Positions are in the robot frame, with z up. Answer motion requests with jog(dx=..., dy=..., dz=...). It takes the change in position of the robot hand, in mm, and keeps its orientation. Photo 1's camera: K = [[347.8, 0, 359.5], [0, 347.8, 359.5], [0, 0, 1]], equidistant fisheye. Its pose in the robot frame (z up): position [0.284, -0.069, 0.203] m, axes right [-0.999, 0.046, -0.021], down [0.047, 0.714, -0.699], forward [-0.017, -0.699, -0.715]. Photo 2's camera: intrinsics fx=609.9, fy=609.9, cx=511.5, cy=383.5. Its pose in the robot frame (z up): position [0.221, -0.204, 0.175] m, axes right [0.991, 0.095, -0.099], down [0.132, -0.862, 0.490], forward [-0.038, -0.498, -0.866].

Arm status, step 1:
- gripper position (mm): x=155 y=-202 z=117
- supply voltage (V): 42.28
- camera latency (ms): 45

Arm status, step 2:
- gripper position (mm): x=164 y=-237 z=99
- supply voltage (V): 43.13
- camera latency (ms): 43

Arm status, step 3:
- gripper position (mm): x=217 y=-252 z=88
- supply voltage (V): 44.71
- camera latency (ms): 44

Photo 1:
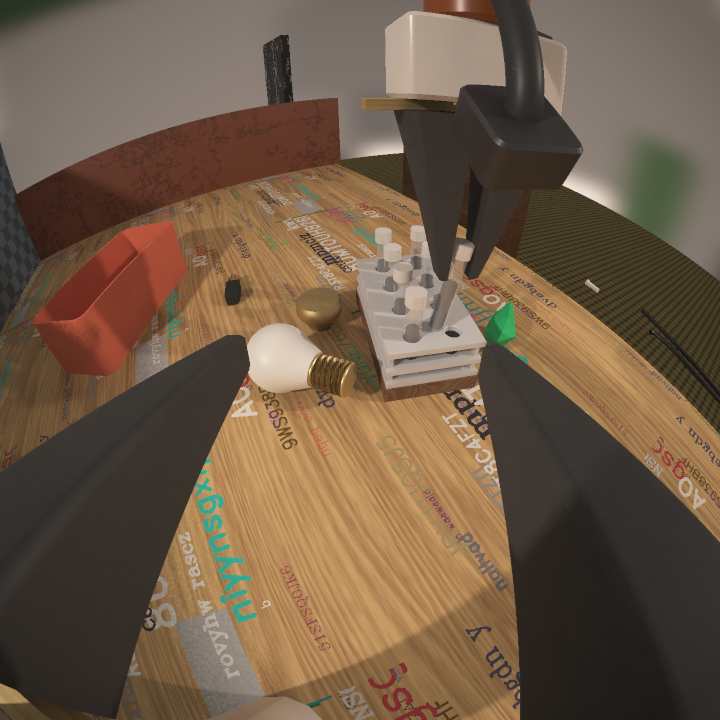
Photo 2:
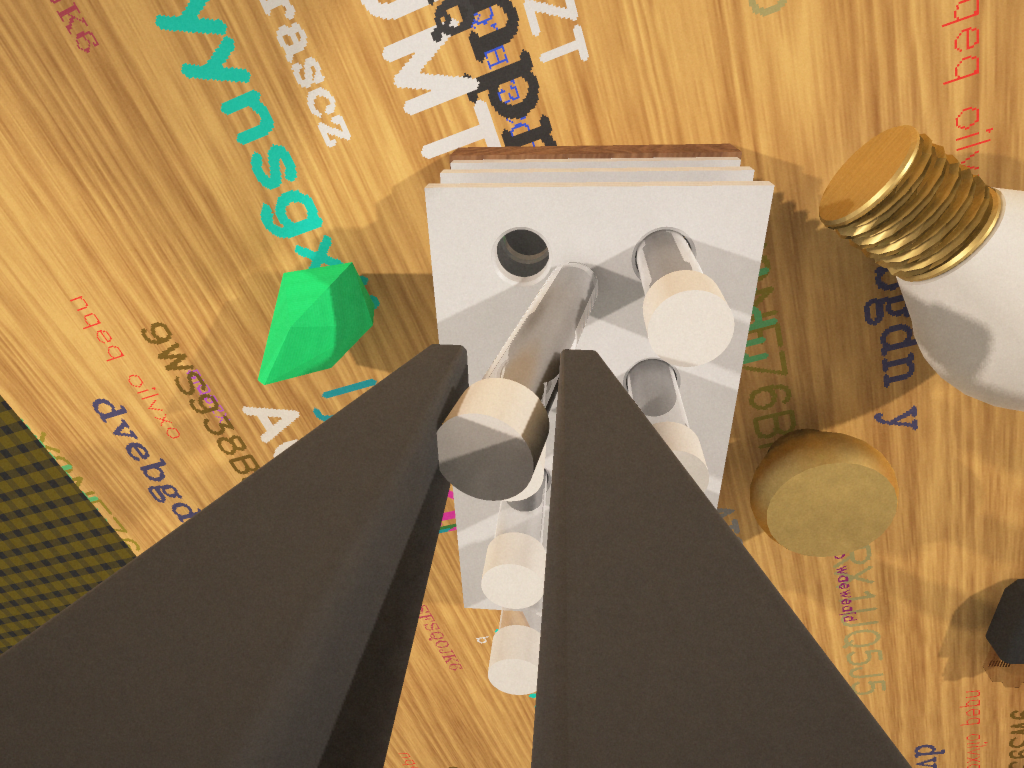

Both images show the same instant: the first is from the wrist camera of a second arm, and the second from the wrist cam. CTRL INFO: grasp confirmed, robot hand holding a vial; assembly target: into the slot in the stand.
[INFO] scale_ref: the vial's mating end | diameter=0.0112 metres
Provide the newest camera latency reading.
44 ms
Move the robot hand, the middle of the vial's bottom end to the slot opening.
jog(dx=-12, dy=4, dz=-1)
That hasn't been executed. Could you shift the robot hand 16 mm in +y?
jog(dx=0, dy=16, dz=0)
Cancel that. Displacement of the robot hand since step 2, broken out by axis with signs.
x=53 y=-15 z=-11
